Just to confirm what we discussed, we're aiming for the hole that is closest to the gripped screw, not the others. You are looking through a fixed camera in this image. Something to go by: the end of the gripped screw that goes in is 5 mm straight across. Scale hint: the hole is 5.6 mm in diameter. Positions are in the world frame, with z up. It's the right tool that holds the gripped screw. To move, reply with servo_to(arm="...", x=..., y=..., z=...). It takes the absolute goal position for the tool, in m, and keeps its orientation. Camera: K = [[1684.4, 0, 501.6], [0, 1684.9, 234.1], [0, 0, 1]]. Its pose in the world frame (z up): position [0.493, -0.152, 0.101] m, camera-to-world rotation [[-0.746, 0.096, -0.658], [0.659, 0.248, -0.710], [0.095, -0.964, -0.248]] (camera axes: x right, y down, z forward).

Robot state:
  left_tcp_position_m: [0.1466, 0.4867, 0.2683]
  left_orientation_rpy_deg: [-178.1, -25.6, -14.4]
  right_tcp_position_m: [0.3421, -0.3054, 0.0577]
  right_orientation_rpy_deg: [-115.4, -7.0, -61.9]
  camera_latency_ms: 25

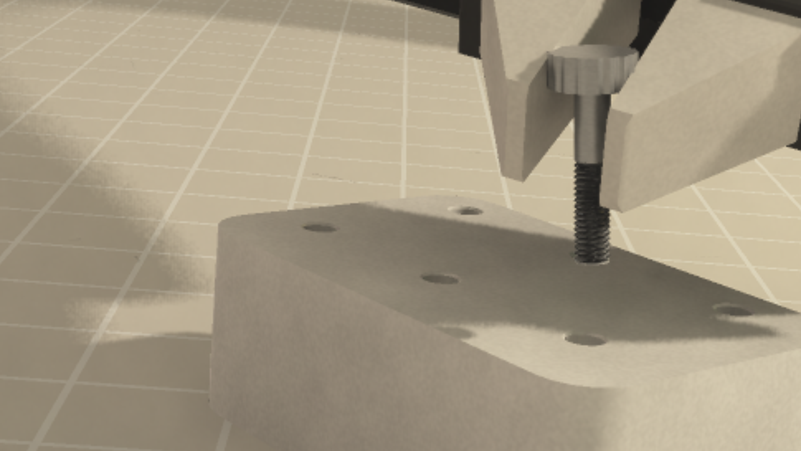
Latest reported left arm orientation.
[-178.1, -25.6, -14.4]
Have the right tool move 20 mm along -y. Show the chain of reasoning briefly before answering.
Now at [0.3421, -0.3054, 0.0577]
Move by [0.0000, -0.0200, 0.0000]
x: 0.3421 + 0.0000 = 0.3421
y: -0.3054 - 0.0200 = -0.3254
z: 0.0577 + 0.0000 = 0.0577
Final answer: servo_to(arm="right", x=0.3421, y=-0.3254, z=0.0577)
